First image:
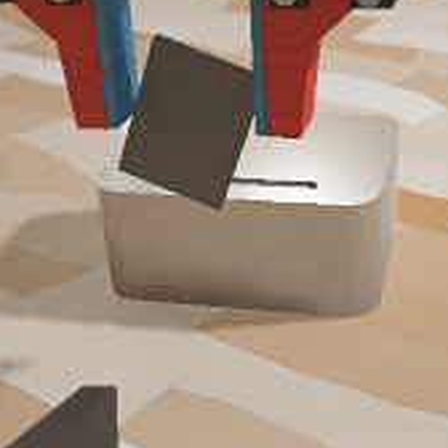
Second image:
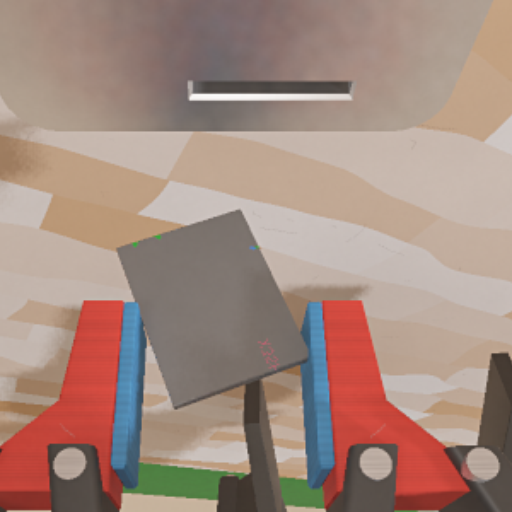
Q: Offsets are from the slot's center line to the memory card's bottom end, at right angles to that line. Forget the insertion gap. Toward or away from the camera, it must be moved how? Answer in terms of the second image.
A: Toward the camera

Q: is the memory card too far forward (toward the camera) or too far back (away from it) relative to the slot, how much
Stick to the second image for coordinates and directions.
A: too far back, 24 mm

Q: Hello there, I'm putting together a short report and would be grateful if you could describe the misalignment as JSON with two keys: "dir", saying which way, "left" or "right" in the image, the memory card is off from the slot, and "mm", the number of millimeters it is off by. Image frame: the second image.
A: {"dir": "left", "mm": 15}

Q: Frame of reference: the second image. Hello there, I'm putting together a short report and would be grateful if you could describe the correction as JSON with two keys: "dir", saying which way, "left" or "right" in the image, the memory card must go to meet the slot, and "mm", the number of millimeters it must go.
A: {"dir": "right", "mm": 15}

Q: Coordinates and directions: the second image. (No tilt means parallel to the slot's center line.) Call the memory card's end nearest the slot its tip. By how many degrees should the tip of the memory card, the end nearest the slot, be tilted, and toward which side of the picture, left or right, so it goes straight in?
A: 21° to the right

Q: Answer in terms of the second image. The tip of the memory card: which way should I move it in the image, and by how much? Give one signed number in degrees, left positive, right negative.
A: -21°

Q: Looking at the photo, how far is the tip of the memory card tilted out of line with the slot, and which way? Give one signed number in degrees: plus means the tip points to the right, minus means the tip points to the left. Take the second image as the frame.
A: -21°
